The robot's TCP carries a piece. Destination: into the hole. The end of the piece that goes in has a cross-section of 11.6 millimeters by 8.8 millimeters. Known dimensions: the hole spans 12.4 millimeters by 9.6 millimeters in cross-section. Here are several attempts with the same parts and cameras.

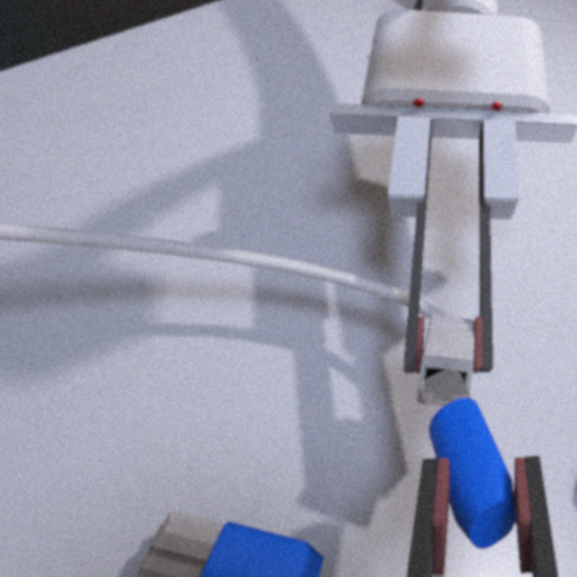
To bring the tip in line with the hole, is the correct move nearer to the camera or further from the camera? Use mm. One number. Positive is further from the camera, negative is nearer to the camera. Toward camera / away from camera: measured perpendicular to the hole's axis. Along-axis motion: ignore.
+1.5
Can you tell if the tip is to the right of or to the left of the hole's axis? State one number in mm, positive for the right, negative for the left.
-1.4

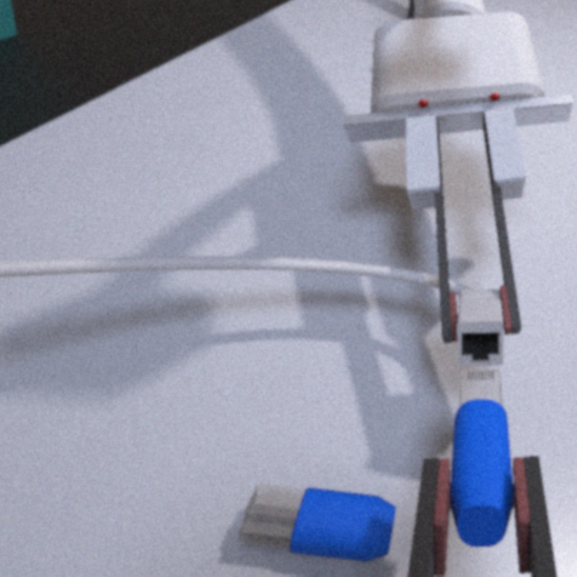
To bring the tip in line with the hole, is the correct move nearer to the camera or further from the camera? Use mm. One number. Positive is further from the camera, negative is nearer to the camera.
0.0
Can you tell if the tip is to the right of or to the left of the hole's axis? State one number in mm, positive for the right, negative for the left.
0.0

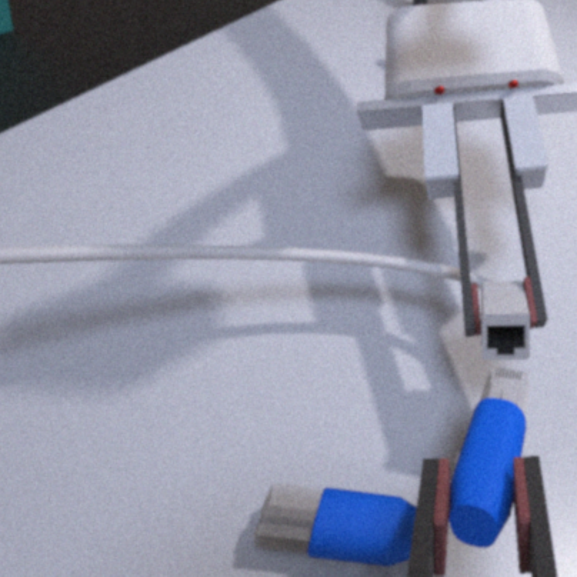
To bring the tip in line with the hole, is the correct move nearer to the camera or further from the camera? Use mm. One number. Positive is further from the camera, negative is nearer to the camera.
-5.6

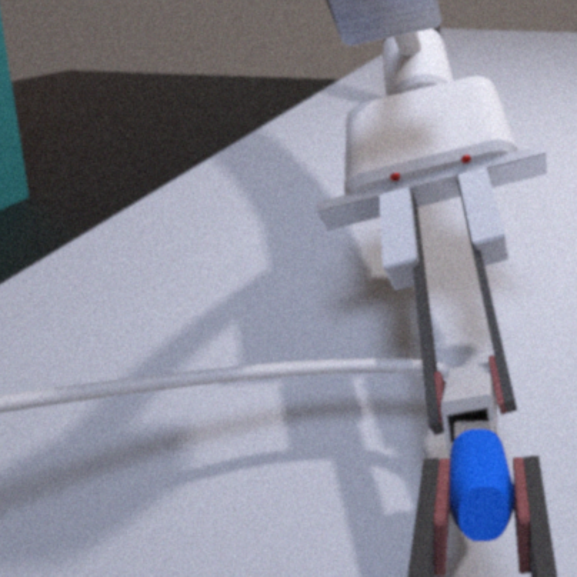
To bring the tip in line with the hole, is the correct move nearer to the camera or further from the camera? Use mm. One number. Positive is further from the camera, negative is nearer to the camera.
+0.9
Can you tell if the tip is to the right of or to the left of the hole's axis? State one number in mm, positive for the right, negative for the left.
+1.9

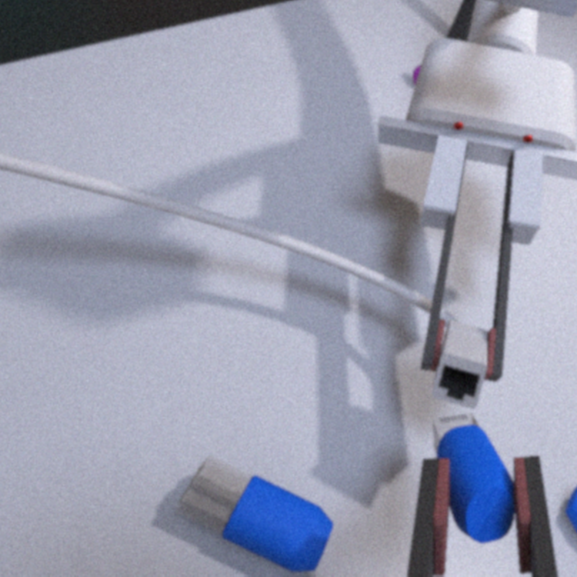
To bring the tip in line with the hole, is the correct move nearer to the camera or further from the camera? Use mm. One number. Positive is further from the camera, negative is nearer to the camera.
-1.8
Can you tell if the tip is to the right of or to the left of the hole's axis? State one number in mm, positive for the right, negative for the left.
-0.3

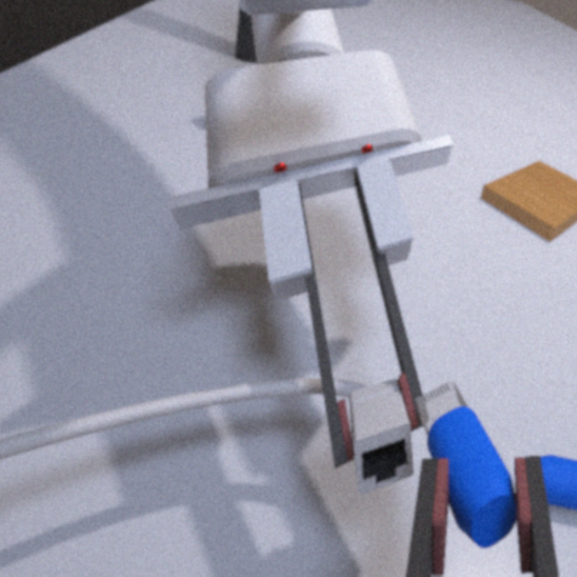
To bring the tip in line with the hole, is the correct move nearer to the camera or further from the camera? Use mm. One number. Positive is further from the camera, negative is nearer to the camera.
+8.4
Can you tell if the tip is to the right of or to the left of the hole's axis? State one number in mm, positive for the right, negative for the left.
+18.0

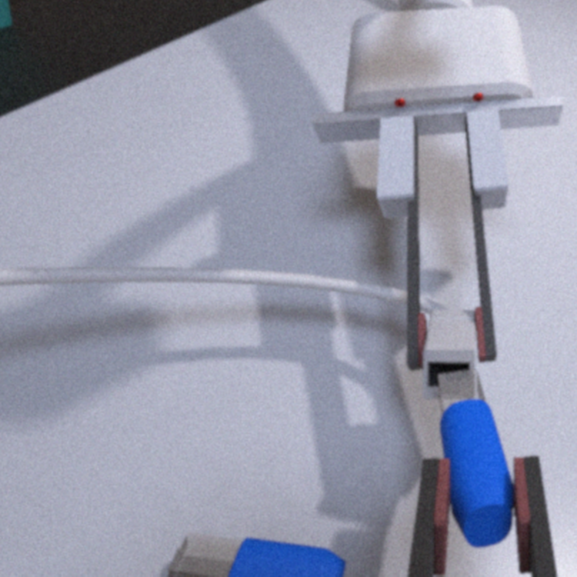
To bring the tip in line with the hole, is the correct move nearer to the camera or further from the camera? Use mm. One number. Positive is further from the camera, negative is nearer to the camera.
-1.3
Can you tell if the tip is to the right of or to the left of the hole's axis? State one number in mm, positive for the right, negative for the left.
+2.8
